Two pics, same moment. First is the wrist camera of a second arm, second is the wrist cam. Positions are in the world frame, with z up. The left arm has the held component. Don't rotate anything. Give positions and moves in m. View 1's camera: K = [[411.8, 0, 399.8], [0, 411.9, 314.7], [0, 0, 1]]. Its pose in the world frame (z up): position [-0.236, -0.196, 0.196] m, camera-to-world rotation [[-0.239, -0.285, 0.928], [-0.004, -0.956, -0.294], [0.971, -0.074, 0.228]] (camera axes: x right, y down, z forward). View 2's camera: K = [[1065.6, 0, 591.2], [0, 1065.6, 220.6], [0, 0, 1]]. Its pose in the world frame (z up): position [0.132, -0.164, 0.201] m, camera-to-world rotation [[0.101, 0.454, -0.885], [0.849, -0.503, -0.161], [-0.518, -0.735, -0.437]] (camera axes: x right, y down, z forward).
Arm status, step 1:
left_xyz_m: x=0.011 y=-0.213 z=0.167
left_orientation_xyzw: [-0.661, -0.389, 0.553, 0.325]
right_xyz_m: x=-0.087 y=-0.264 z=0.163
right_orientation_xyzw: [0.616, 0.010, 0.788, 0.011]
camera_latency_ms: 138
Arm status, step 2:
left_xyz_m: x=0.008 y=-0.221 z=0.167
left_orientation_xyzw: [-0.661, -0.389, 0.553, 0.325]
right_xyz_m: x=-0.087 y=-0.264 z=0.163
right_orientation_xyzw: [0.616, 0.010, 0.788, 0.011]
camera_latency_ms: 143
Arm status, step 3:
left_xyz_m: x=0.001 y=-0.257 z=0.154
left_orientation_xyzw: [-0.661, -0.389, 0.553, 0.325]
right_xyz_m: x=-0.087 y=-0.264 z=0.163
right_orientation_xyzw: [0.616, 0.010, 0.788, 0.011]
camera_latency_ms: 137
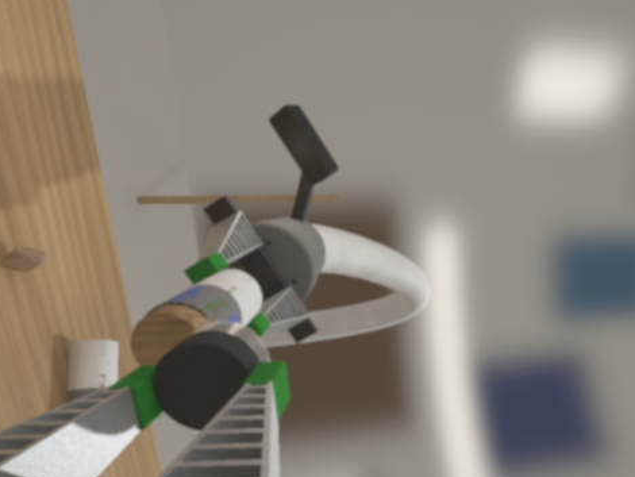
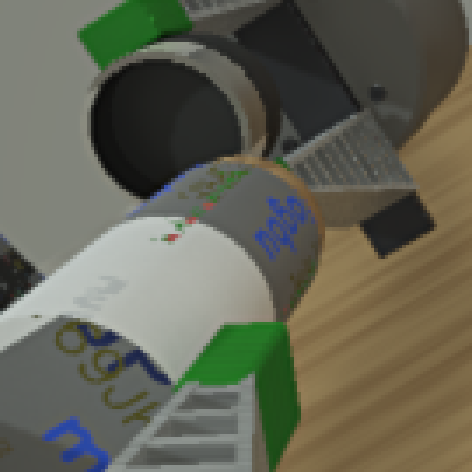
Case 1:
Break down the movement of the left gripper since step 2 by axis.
x=-0.007 y=-0.036 z=-0.013

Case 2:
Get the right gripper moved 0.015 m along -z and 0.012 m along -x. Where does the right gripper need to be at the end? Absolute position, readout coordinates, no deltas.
x=-0.099 y=-0.264 z=0.148
